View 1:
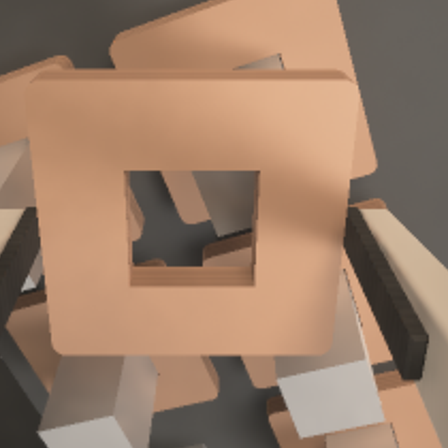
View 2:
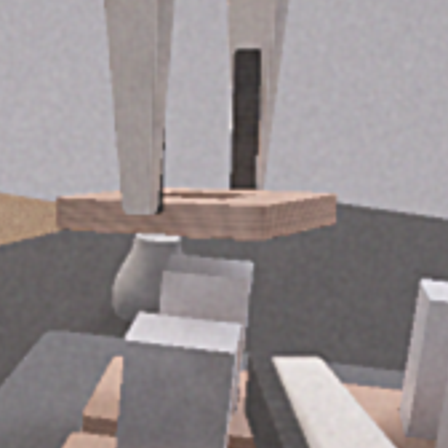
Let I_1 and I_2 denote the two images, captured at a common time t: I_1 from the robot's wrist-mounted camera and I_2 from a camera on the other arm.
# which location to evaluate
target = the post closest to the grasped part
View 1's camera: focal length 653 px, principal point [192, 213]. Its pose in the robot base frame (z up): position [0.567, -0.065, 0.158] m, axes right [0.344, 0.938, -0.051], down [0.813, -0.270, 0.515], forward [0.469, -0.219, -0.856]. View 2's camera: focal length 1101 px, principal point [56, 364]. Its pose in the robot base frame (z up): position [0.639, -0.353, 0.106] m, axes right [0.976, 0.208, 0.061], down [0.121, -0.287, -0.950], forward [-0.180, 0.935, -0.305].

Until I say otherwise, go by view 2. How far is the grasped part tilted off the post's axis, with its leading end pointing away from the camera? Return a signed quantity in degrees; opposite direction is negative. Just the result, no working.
-5
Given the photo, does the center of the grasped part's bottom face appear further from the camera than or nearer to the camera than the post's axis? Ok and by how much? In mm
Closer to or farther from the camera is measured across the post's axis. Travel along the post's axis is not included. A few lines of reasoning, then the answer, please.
View 2: leading end at [199, 225], post at [209, 266]
View 1: leading end at [191, 213], post at [252, 178]
Let g be the gap along the axis, d the offset away from view 2's camera, and s the offset to the right in view 2
s ≈ -3.5 mm
In view 2 it looks 9.3 mm out along the axis: 0.98 g + 0.21 d = 9.3
In view 1 it looks -10.9 mm across the axis (right is positive): 0.95 d + 0.31 s = -10.9
Solving: g = 11.7 mm, d = -10.3 mm
Final answer: nearer, 10.3 mm
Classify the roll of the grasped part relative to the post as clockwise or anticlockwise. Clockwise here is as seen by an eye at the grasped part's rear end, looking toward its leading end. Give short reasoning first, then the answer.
Across its leading end, its midline runs from [105, 221] to [302, 231]
Matched to the post, that would run from [93, 223] to [309, 228]
So it's rolled about 20° clockwise
Final answer: clockwise
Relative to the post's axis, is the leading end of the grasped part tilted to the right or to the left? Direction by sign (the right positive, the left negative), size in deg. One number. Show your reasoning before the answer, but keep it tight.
Leading end at [199, 225]
10 mm back along its center line: [200, 183]
If it were straight, that would be at [203, 183]
The difference has a component of 3.2 px to the left
At about 4.27 px/mm, that's 3.2 / 4.27 = 0.7 mm
Its rear end leans asin(0.7 / 10) = 4° that way, so its leading end points to the right
Final answer: 4
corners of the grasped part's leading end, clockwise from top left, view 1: [33, 69], [350, 69], [323, 332], [60, 332]
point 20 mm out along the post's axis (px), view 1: [255, 235]
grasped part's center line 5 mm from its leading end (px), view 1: [191, 225]
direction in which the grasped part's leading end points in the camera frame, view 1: [0.00, -0.42, 0.91]
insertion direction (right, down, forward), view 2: [-0.06, 0.95, 0.31]
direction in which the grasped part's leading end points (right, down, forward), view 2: [0.00, 0.98, 0.21]
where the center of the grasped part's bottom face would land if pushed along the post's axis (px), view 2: [194, 274]
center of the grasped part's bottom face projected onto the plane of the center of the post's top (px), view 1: [195, 181]
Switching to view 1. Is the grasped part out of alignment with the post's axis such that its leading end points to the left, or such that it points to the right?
left
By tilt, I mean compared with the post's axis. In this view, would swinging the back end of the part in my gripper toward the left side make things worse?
No
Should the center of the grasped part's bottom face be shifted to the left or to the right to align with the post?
right
